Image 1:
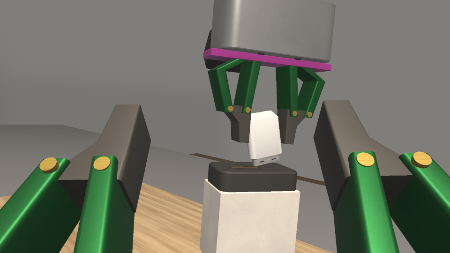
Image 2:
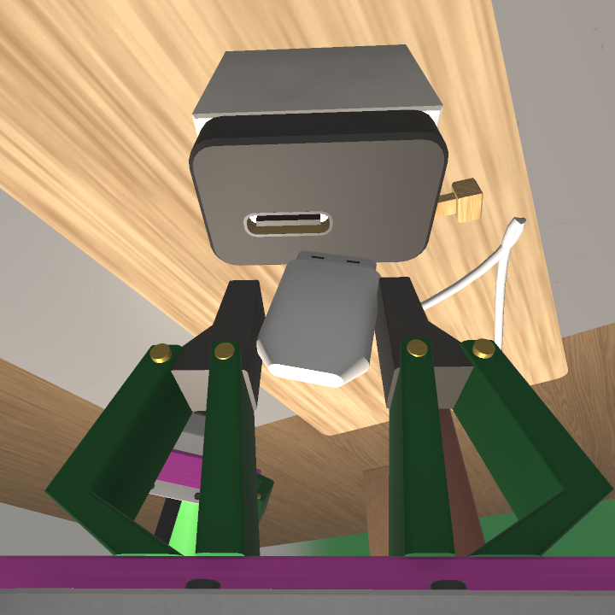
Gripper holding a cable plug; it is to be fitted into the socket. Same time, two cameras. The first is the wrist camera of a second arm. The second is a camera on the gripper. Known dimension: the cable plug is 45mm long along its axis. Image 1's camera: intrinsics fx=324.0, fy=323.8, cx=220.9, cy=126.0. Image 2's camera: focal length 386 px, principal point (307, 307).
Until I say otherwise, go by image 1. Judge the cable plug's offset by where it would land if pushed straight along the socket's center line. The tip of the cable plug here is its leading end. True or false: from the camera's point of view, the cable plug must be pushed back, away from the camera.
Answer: True
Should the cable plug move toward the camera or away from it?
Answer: away
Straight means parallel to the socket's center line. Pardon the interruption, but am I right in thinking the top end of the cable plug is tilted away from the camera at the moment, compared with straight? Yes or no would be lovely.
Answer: No
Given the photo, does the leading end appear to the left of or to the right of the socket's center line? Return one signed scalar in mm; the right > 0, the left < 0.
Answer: 19
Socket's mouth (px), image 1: (244, 167)
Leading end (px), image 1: (266, 162)
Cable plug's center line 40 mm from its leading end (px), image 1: (261, 118)
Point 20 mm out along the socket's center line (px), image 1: (246, 145)
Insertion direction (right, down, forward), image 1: [-0.08, 0.99, 0.07]
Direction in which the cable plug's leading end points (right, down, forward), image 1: [0.13, 0.98, 0.15]
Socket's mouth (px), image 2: (288, 224)
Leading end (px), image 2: (336, 261)
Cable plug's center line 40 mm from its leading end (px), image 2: (309, 359)
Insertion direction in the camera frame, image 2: [0.01, -0.73, 0.68]
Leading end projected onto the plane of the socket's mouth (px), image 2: (335, 249)
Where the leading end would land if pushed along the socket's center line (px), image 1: (265, 170)
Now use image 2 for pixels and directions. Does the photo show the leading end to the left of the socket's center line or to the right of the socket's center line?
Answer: Right
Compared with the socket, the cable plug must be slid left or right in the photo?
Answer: Left
